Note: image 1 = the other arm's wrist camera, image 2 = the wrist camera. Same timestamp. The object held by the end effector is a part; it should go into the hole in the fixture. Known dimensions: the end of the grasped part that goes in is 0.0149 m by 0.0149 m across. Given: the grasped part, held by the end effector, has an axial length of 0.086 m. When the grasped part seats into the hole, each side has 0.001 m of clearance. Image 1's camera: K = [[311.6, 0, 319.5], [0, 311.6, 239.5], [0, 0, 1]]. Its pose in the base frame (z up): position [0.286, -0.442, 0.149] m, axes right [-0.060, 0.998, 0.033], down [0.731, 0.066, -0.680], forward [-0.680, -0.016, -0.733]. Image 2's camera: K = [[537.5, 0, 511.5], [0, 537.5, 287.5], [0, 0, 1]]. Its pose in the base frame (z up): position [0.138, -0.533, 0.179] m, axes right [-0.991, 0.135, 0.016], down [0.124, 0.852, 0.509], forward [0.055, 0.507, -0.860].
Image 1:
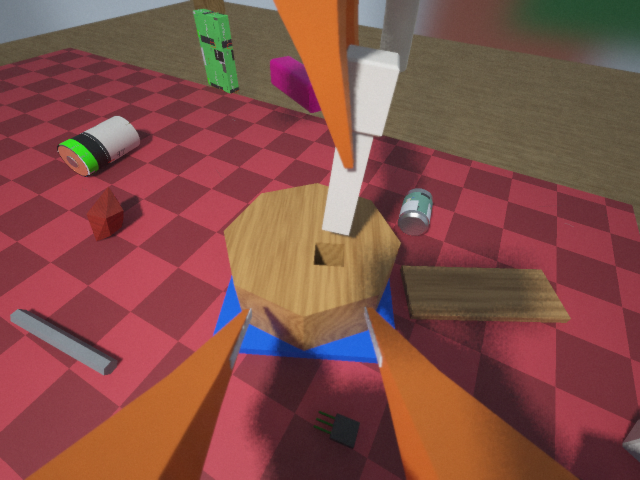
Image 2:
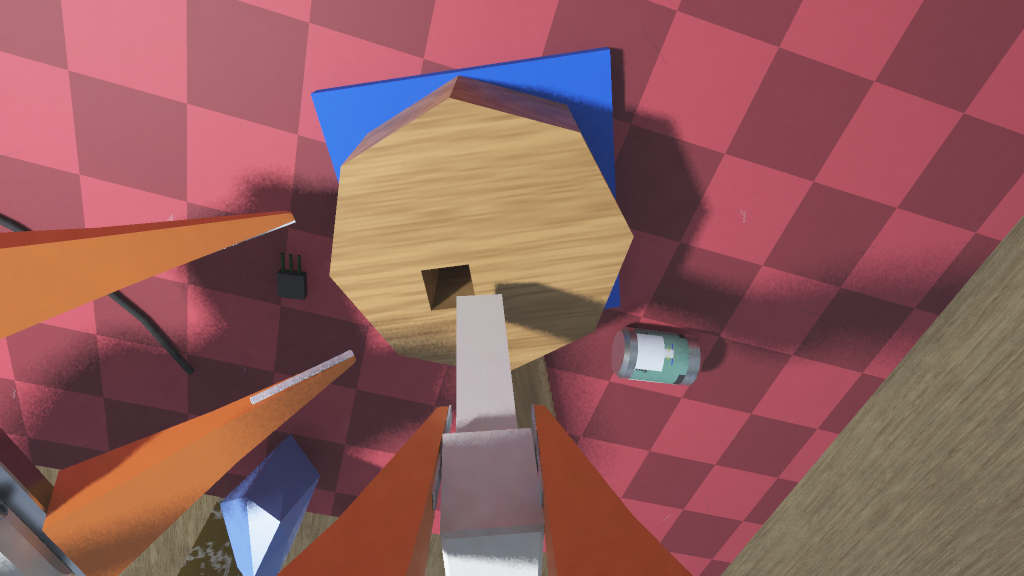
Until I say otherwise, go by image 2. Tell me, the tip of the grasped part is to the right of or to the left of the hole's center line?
right
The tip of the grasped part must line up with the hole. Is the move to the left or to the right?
left
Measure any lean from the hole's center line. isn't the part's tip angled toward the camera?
yes
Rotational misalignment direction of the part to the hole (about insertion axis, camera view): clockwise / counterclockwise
clockwise
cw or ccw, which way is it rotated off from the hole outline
cw
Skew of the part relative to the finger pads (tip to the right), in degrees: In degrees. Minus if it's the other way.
-4
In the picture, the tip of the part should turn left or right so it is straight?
right
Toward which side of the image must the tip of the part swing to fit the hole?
Right
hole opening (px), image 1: (329, 254)
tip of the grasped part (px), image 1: (336, 225)
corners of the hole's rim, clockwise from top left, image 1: (315, 242), (344, 244), (344, 266), (313, 264)
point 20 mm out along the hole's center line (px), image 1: (331, 229)
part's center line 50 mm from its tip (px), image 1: (354, 143)
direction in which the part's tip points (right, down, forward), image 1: [-0.12, 0.71, 0.69]
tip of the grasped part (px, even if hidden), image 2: (479, 311)
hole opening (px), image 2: (449, 288)
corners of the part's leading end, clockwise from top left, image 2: (460, 296), (498, 295), (499, 324), (462, 326)
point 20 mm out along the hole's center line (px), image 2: (444, 319)
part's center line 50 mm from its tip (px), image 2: (486, 426)
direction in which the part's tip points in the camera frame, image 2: [-0.08, -0.57, 0.82]
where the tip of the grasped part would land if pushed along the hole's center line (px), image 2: (481, 291)
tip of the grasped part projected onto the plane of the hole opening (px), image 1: (335, 240)
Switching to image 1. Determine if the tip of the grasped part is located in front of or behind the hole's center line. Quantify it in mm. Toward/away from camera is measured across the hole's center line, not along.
behind, 11.0 mm
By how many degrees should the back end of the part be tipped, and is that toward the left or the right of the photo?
5°, toward the left.
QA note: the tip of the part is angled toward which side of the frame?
Left
